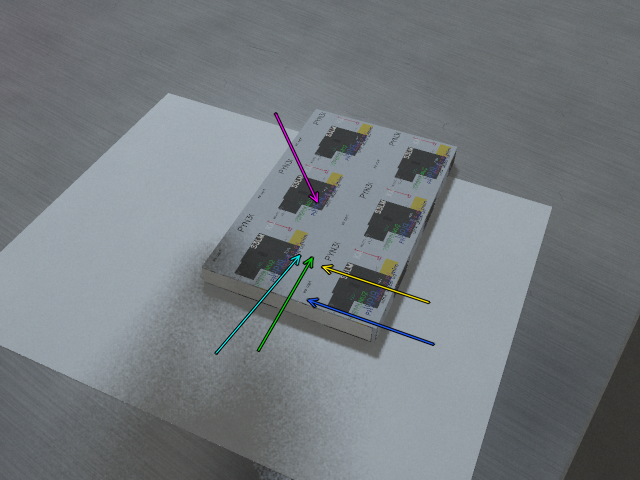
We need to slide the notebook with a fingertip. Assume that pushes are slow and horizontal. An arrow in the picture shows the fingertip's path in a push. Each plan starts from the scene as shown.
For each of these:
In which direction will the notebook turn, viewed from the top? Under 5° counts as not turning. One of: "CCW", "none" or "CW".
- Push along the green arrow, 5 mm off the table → none
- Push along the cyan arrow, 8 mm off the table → none
